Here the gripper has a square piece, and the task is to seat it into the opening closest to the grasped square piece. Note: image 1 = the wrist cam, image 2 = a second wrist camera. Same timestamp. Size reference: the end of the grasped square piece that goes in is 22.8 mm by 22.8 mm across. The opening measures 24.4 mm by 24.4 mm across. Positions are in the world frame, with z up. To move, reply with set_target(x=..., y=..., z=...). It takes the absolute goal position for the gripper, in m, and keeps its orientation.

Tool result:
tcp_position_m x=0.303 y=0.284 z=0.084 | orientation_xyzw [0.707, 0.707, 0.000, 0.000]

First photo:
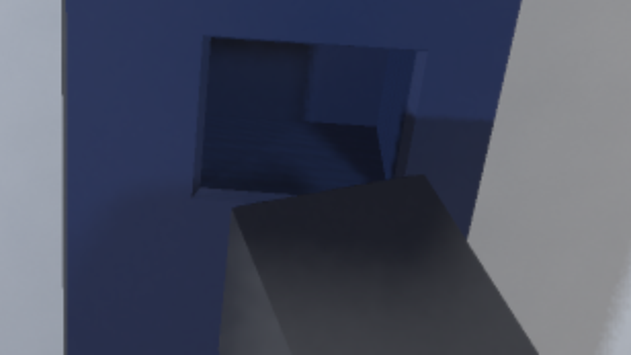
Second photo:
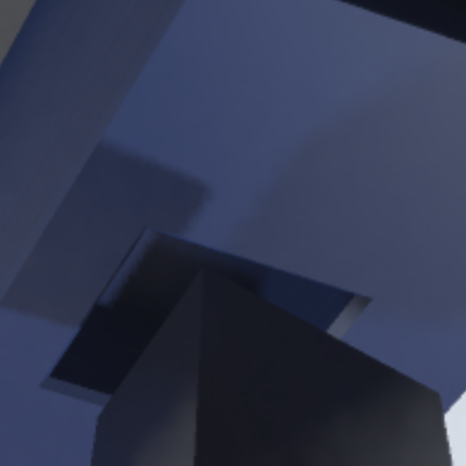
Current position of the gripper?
x=0.303 y=0.284 z=0.084
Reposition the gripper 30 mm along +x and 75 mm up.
set_target(x=0.333, y=0.284, z=0.159)
